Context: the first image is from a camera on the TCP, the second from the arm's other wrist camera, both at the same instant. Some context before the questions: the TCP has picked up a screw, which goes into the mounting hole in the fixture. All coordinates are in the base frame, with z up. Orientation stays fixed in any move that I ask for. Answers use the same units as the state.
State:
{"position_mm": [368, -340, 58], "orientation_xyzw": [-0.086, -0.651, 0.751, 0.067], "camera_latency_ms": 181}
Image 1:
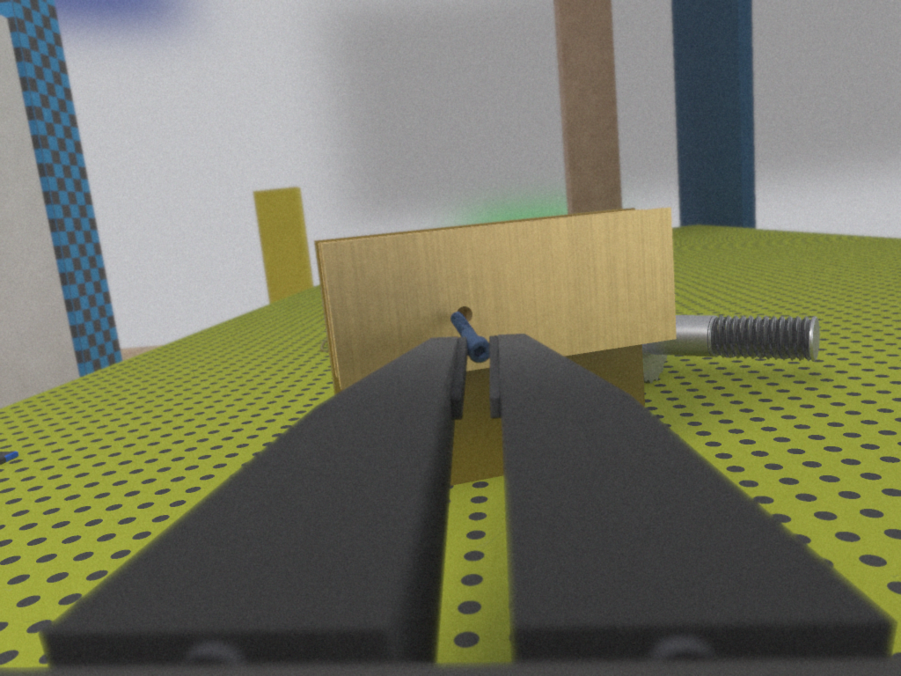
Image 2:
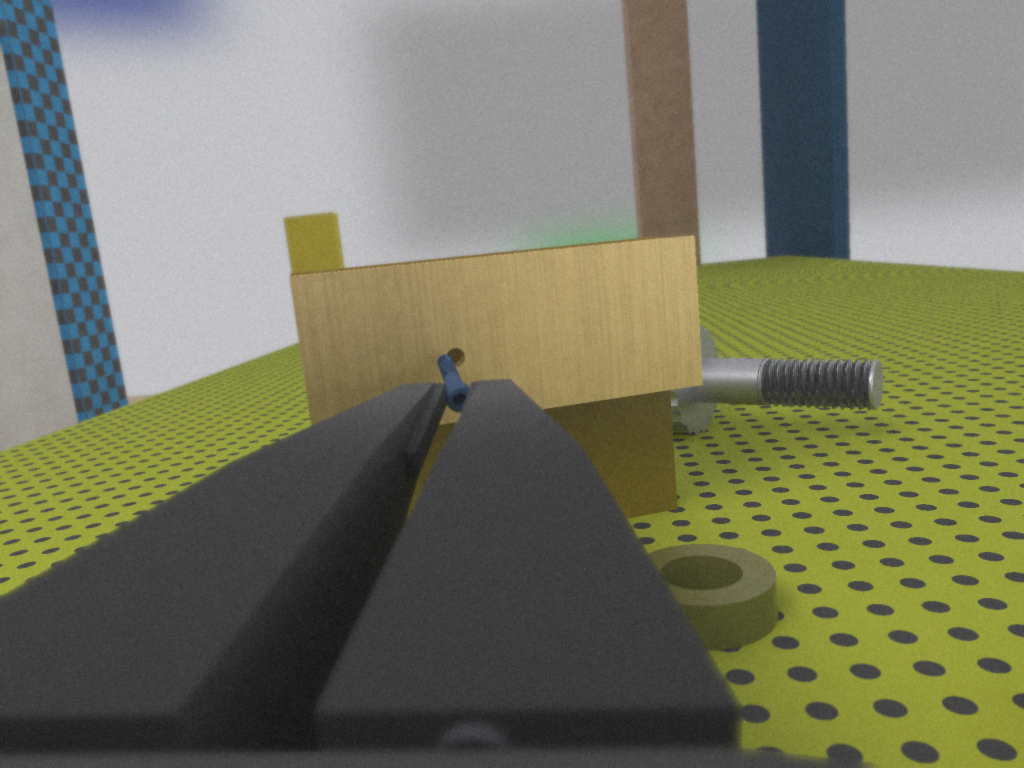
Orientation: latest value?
[-0.086, -0.651, 0.751, 0.067]
